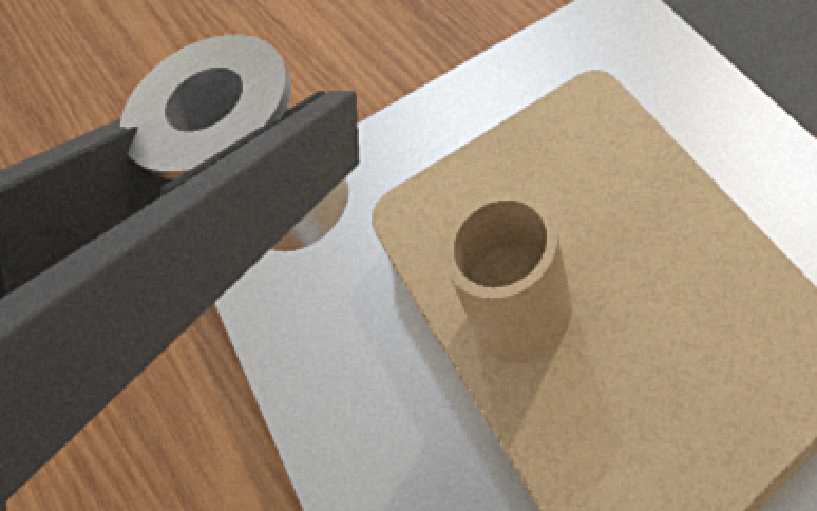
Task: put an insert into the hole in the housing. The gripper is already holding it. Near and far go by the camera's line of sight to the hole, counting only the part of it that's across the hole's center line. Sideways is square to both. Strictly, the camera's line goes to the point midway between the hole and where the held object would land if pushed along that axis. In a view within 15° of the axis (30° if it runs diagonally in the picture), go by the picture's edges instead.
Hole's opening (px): (500, 242)
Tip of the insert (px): (300, 204)
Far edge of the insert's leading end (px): (286, 168)
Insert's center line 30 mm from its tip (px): (208, 103)
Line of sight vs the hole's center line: 28.7 degrees
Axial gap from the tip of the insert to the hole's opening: 36 mm
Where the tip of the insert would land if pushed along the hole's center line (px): (361, 300)
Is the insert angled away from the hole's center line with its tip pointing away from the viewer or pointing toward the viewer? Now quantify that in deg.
Away, 1.1 degrees
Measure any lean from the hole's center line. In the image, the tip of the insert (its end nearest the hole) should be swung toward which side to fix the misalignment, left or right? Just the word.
left
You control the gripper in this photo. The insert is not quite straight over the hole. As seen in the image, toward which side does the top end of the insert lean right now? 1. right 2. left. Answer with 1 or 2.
2
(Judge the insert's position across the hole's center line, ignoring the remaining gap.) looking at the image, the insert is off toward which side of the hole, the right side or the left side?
the left side
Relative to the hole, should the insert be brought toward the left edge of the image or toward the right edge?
It should be brought toward the right edge.
